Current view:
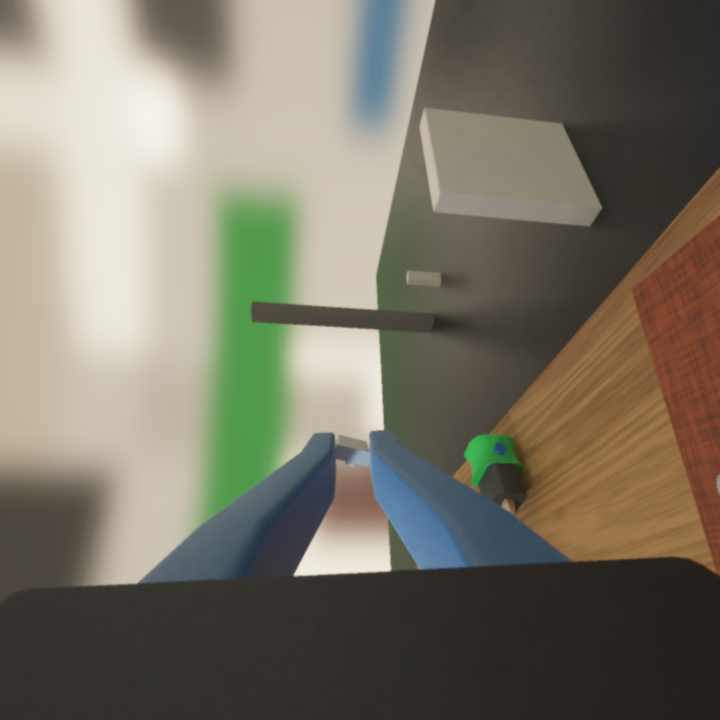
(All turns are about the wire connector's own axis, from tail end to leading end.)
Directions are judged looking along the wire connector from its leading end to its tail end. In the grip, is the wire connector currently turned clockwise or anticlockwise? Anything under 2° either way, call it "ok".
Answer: anticlockwise
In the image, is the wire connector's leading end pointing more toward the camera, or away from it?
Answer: away
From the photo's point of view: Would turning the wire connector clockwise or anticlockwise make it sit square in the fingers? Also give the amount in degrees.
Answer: 16.9° anticlockwise
